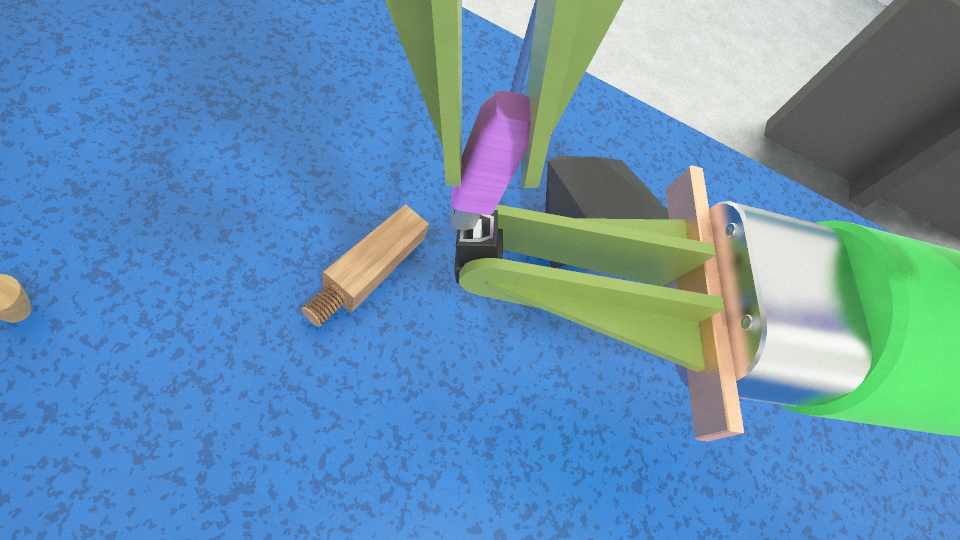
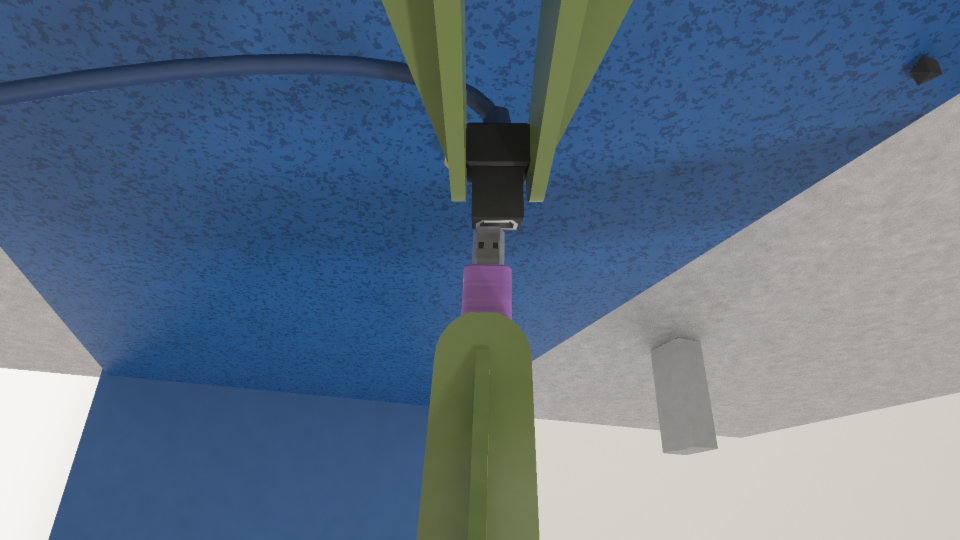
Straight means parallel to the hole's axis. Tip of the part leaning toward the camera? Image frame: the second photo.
No

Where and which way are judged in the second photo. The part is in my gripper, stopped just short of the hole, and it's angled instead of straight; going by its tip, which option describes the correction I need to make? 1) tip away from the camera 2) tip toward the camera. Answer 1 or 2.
2

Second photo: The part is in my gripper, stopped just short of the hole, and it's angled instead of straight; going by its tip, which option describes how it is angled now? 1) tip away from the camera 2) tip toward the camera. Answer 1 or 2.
1

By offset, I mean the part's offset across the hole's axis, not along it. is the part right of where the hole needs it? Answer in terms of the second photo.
no

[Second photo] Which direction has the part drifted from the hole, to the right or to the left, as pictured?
It has drifted to the left.

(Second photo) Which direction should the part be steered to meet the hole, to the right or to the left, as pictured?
It should be steered to the right.

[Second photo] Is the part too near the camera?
No

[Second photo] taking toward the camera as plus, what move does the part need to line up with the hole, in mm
+4.4 mm

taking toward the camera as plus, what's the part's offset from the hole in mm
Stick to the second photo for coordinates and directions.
-4.4 mm
